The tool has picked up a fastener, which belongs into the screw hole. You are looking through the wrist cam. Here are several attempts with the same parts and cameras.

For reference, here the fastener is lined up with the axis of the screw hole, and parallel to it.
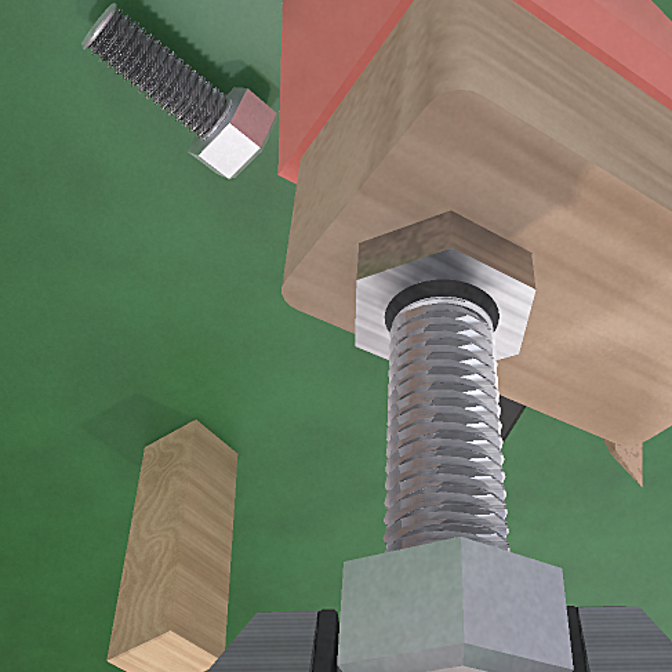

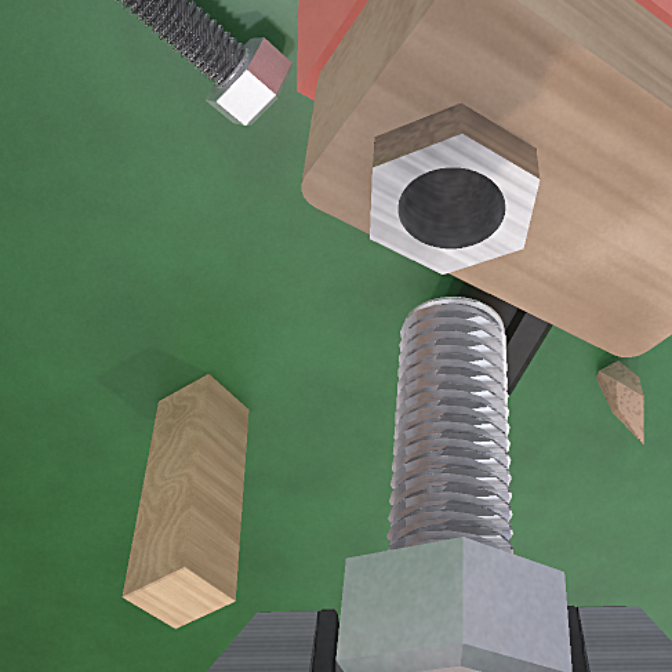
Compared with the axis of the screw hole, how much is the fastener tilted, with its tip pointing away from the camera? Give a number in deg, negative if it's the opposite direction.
0
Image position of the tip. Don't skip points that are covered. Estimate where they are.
(453, 328)
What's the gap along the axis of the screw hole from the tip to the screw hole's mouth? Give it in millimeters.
21.3 mm

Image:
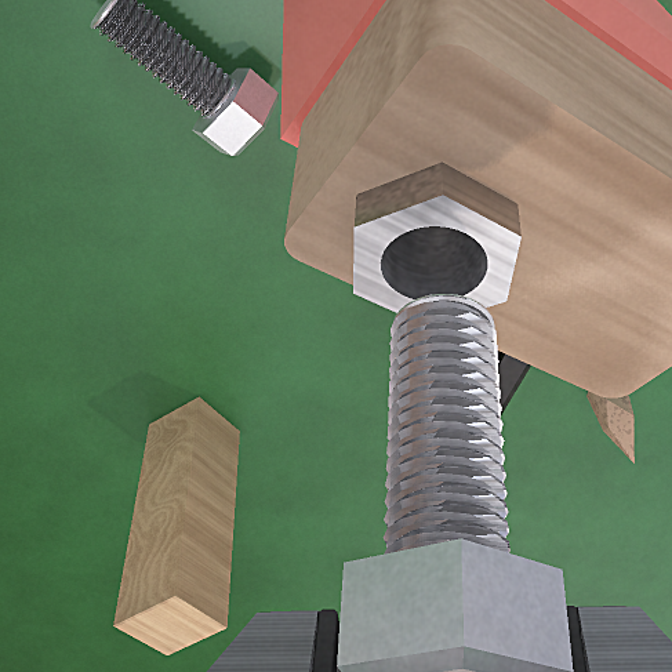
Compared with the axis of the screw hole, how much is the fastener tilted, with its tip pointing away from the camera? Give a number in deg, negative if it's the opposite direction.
-1
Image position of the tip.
(443, 325)
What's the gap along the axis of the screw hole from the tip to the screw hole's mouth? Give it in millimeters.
14.5 mm

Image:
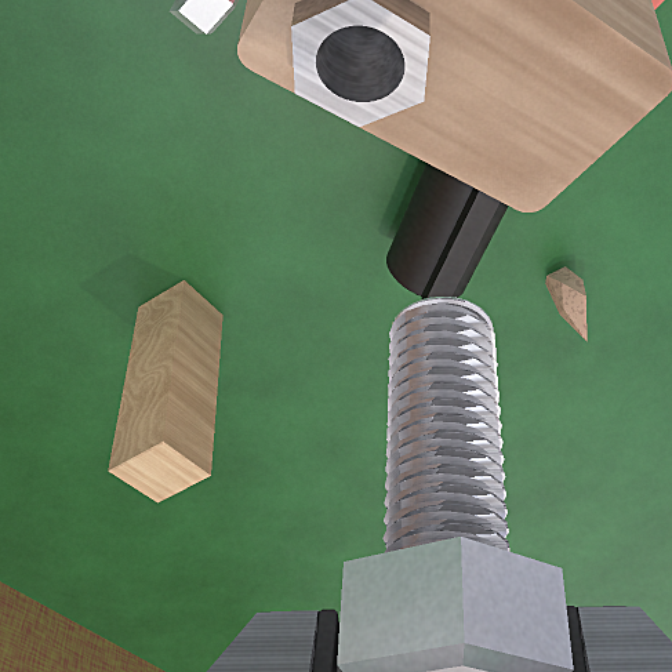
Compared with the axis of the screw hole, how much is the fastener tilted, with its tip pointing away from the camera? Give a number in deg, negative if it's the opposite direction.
3
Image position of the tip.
(442, 328)
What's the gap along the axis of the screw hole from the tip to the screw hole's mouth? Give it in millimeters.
65.1 mm

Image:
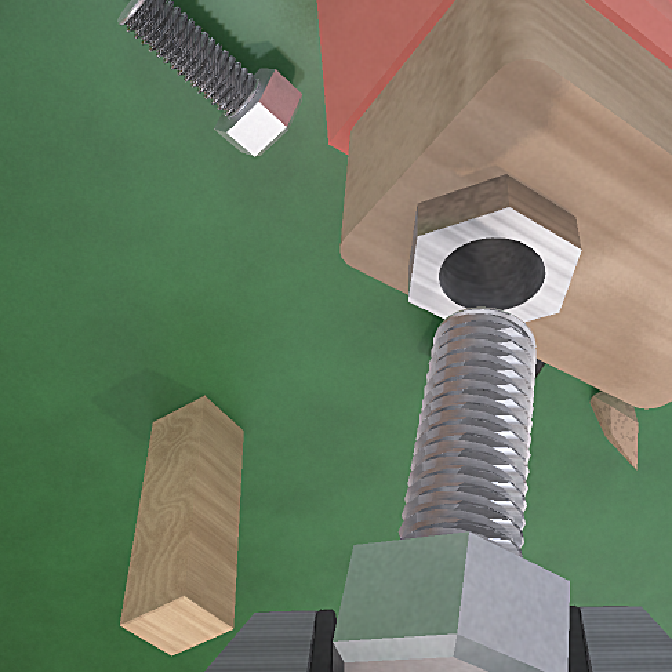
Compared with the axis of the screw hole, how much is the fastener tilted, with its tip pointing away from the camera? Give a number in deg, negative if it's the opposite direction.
4
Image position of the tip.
(485, 340)
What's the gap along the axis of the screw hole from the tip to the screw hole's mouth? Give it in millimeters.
14.3 mm

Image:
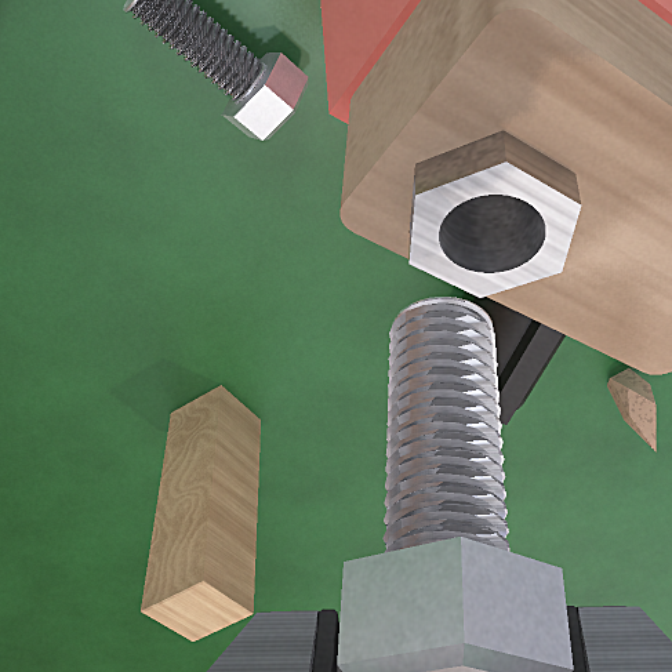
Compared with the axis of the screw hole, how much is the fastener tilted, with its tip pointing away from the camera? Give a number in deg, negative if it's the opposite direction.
0
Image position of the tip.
(442, 328)
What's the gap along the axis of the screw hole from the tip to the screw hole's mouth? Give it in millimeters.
18.5 mm

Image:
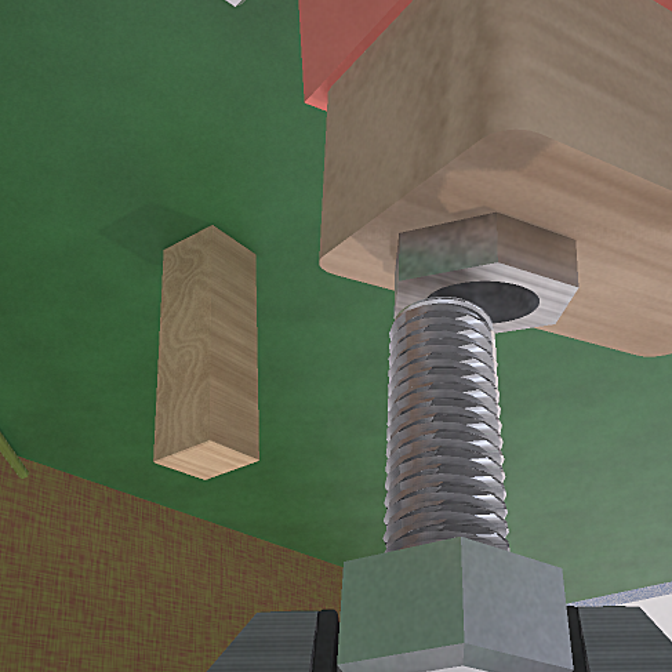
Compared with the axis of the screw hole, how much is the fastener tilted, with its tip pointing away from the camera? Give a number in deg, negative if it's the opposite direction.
20
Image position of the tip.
(442, 328)
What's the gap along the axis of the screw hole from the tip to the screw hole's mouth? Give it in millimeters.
4.1 mm

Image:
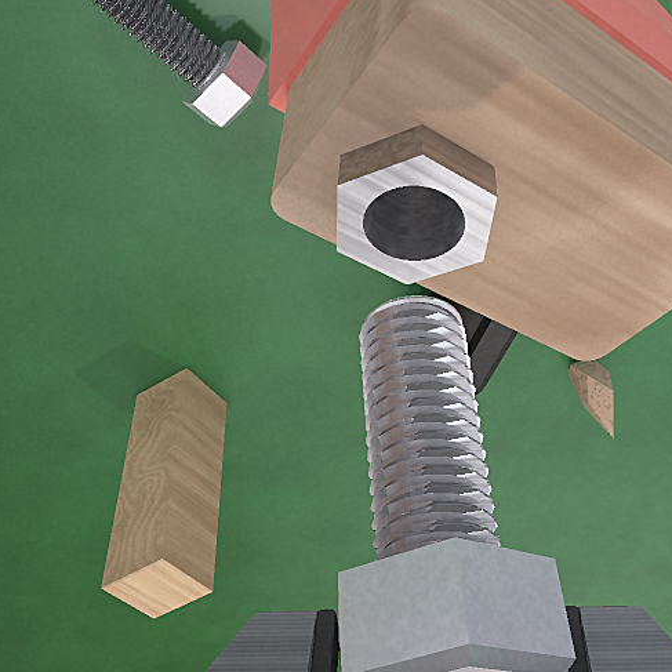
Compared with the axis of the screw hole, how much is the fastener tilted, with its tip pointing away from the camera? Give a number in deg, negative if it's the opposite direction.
0
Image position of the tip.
(411, 327)
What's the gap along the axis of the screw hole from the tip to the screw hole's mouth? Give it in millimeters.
24.6 mm
